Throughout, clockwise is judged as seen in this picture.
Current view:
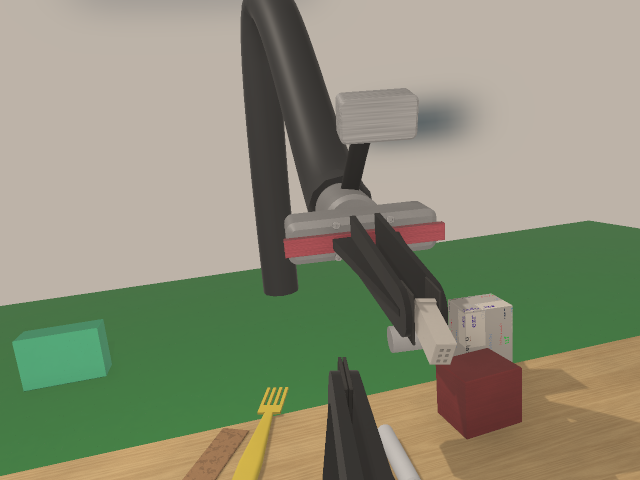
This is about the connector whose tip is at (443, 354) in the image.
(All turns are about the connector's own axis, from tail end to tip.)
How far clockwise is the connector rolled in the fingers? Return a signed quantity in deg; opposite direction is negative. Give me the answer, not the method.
8.3
